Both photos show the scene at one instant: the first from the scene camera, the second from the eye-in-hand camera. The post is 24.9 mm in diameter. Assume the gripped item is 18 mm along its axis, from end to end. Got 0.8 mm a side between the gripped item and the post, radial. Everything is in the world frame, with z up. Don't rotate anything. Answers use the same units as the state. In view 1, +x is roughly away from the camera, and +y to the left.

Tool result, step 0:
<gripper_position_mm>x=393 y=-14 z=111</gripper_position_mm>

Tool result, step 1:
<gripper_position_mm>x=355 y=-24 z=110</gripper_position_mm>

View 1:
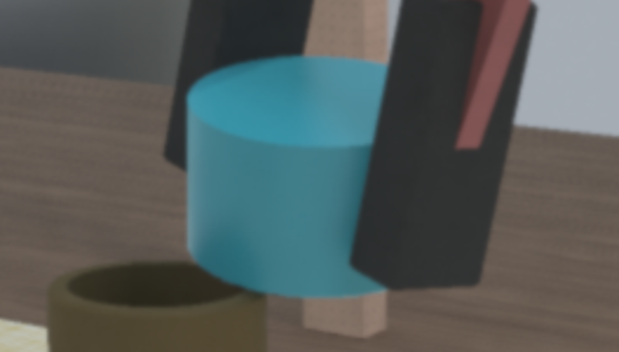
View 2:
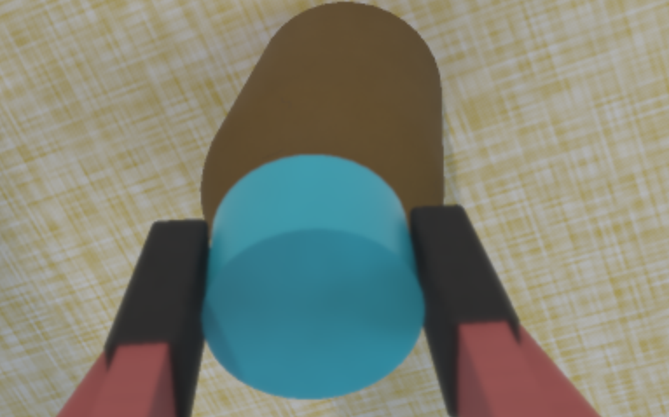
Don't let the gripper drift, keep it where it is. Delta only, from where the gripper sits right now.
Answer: x=0 y=0 z=0
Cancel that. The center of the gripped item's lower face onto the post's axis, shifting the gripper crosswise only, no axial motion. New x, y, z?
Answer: x=350 y=-5 z=110
